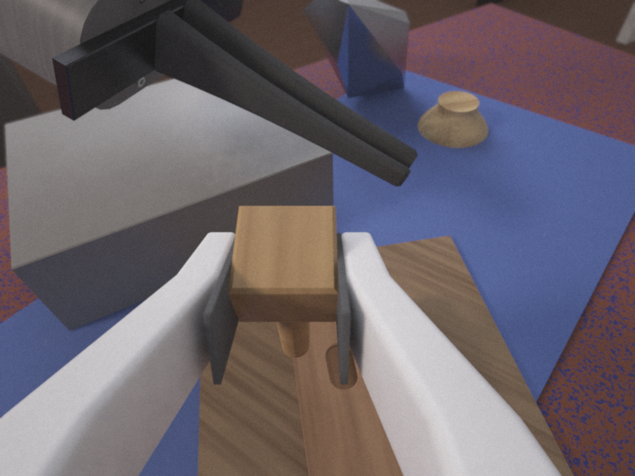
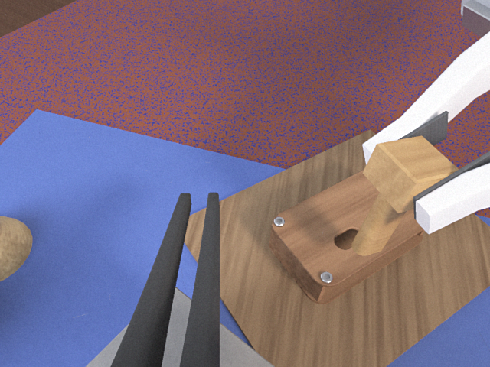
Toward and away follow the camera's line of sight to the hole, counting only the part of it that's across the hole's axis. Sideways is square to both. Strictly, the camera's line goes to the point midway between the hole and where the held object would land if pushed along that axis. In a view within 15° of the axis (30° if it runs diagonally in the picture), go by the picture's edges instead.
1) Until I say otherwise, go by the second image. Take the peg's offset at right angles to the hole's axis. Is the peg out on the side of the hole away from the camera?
No

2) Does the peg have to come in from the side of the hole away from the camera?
No

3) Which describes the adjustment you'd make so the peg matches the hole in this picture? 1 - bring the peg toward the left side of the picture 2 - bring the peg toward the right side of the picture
1

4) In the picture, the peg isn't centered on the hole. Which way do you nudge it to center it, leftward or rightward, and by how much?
Leftward, 10.1 mm

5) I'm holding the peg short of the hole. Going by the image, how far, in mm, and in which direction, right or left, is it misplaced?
10.1 mm, right

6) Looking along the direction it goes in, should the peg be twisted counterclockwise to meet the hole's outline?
Yes.

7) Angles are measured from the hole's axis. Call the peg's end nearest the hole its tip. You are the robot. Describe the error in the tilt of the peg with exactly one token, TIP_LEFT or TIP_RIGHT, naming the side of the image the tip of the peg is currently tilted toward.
TIP_LEFT

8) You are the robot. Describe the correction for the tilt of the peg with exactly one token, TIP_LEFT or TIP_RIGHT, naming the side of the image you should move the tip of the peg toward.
TIP_RIGHT

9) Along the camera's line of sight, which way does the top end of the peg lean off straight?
Away from the camera
